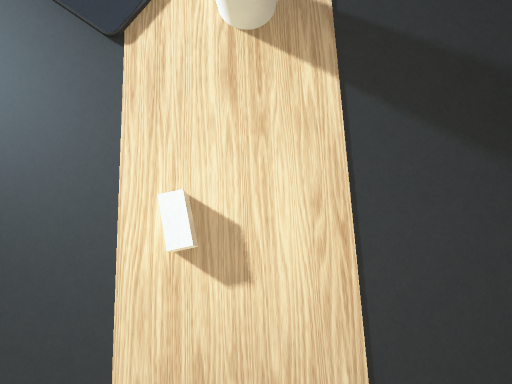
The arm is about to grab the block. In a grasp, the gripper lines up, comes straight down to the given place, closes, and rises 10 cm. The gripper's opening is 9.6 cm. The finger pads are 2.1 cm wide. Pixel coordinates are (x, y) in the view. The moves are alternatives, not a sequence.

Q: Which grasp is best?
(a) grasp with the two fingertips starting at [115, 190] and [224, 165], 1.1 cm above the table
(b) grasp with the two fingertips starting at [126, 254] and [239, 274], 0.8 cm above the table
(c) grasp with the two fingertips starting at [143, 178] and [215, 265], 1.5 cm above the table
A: (c)

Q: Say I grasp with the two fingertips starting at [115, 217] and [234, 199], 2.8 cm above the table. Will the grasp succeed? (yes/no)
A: no

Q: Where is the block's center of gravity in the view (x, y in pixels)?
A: [178, 221]

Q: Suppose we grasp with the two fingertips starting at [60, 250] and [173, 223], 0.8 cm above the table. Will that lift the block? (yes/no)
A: no

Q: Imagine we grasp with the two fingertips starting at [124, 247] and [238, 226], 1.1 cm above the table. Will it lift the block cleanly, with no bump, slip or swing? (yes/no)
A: yes

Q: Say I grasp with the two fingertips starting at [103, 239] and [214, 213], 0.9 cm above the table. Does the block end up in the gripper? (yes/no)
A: yes

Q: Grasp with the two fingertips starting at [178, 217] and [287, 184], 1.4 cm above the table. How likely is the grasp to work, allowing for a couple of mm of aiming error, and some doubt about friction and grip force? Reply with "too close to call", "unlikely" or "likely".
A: unlikely
